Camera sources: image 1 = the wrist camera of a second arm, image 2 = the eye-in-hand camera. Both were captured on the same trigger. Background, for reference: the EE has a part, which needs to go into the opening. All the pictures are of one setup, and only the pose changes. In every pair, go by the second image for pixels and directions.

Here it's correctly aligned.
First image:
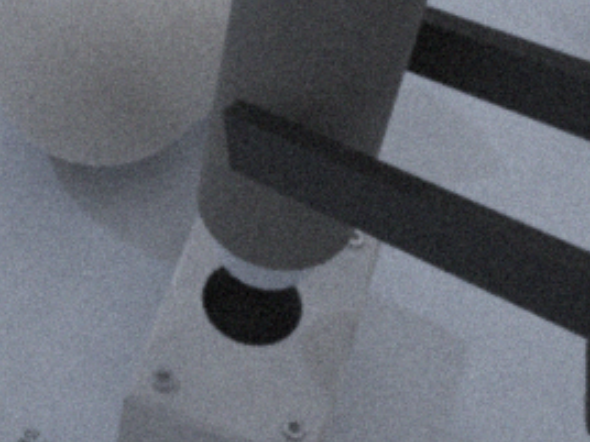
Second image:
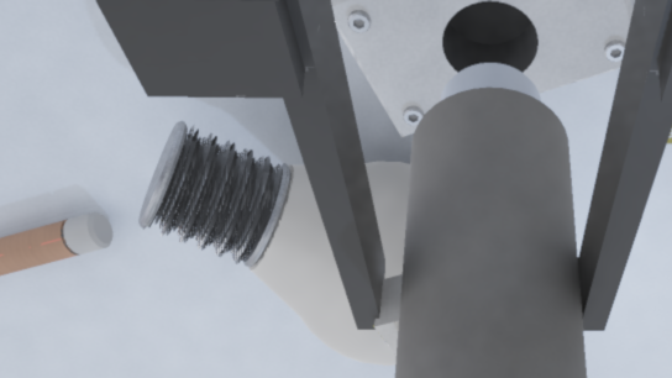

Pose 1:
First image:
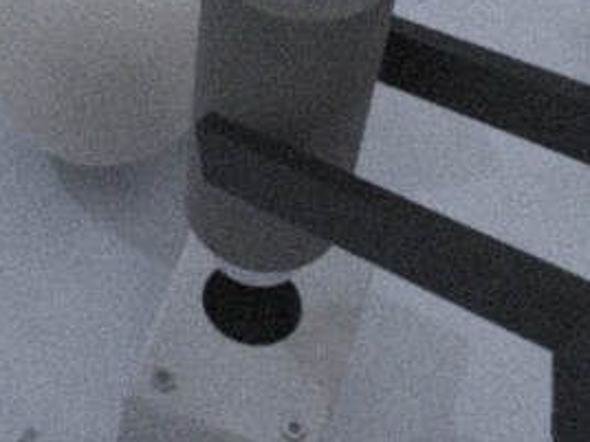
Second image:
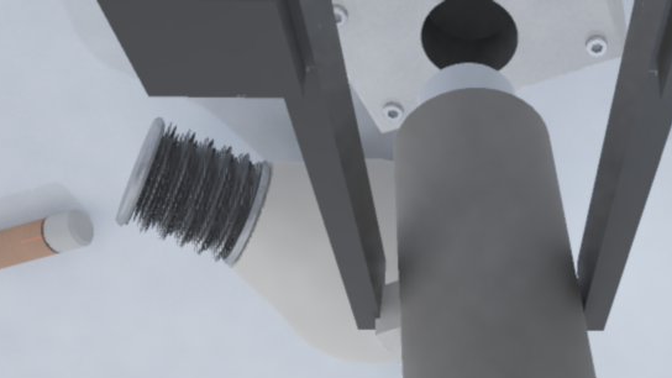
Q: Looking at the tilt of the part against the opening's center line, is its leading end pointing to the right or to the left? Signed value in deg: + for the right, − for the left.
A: -5
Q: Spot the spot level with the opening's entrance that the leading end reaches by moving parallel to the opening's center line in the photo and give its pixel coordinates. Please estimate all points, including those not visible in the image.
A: x=467, y=47
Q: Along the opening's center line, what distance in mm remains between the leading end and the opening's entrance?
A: 17.3 mm
